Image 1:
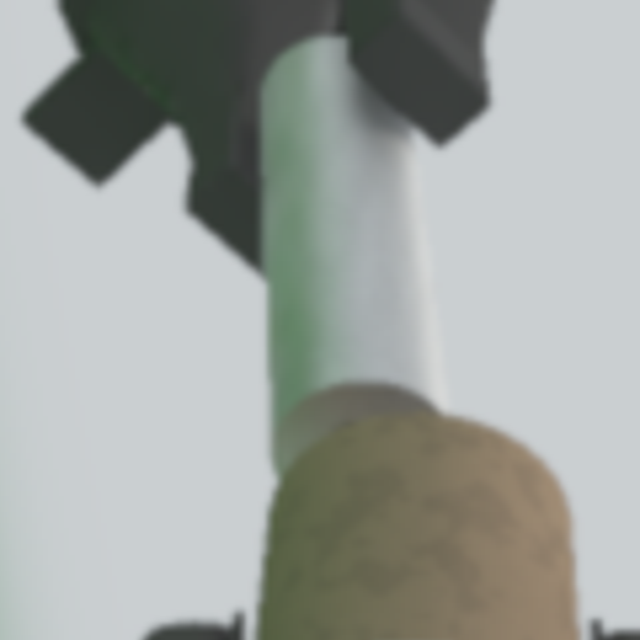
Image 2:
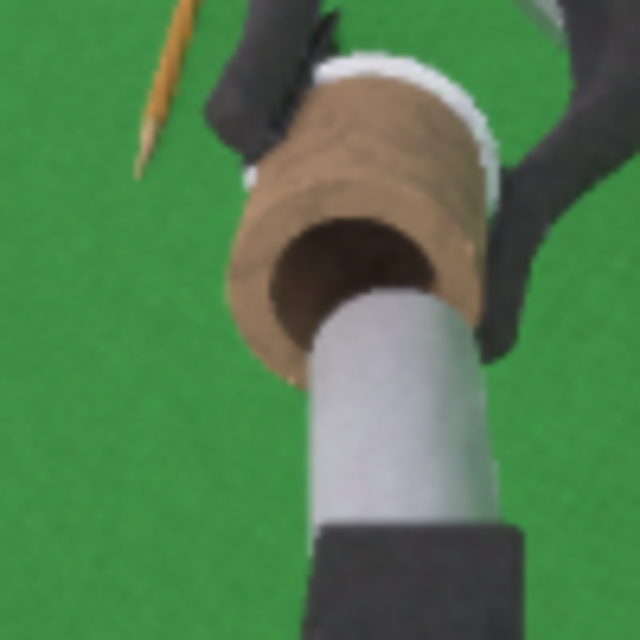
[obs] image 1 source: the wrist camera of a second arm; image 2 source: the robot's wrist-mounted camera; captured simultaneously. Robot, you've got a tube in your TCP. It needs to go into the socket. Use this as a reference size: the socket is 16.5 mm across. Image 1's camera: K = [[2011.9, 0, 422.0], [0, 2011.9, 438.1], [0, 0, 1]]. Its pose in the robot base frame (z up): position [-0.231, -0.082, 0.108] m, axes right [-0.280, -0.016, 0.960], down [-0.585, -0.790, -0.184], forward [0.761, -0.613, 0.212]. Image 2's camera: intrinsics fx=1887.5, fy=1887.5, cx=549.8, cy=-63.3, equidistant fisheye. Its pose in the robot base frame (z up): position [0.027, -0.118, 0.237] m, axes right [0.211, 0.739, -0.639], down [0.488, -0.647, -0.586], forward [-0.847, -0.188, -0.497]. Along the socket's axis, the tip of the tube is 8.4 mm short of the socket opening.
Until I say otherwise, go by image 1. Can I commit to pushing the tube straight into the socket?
Not yet. Swing the tube's rear end 5° to the right, pivoting on its tip. Move the tube 4.9 mm to the right and 1.0 mm away from the viewer. Then slide it straight in.
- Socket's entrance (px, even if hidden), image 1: [419, 529]
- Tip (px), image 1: [362, 452]
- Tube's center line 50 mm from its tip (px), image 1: [337, 137]
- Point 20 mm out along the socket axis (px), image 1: [422, 381]
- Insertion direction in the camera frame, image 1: [-0.01, 0.62, -0.78]
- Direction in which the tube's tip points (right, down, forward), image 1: [0.07, 0.64, -0.76]
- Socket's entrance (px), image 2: [354, 294]
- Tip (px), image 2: [395, 362]
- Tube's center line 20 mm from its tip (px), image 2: [403, 488]
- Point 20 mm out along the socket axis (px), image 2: [338, 400]
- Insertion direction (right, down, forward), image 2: [-0.03, -0.29, 0.96]
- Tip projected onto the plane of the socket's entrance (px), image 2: [399, 319]
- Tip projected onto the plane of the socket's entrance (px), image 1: [359, 518]
